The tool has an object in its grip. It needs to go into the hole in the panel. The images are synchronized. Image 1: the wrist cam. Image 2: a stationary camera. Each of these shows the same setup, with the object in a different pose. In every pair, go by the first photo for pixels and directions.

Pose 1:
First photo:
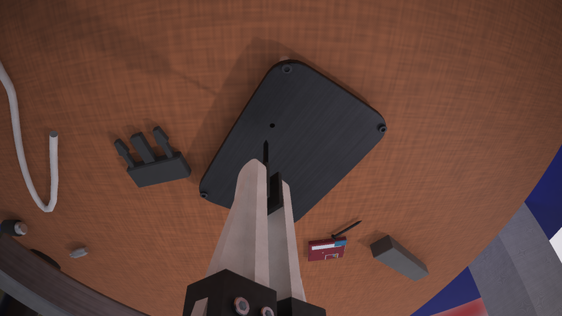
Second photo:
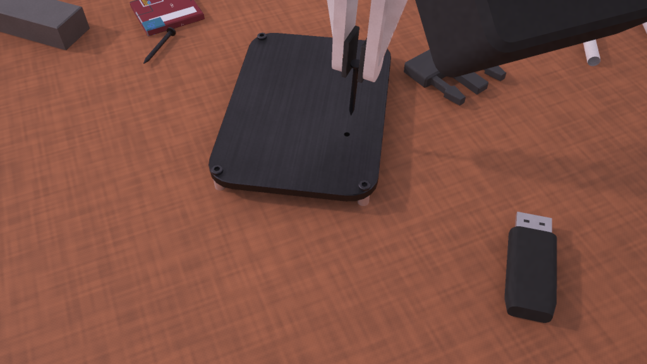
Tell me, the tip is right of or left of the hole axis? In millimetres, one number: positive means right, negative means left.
-3.5
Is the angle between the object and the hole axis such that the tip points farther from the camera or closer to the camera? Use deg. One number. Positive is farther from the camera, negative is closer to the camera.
2
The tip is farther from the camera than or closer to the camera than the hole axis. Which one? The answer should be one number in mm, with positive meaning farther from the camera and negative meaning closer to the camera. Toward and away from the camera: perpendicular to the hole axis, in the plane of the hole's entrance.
3.2

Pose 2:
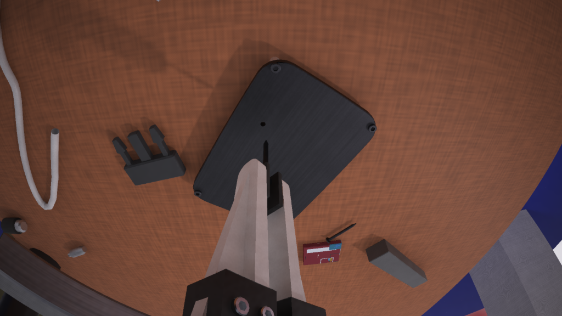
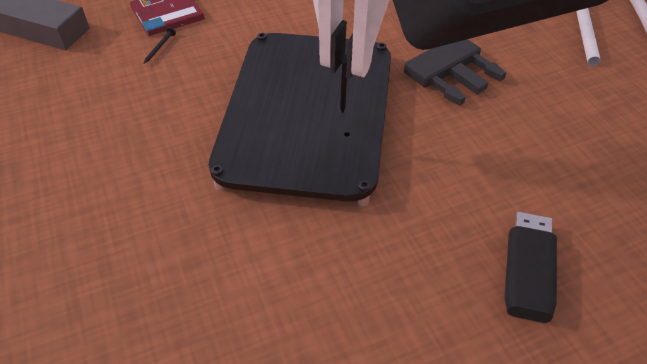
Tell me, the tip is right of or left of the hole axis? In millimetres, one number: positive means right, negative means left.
1.6
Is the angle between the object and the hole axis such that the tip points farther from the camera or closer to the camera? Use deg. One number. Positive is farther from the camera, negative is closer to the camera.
0
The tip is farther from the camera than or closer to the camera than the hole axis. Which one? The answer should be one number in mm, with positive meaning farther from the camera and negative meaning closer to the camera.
2.1
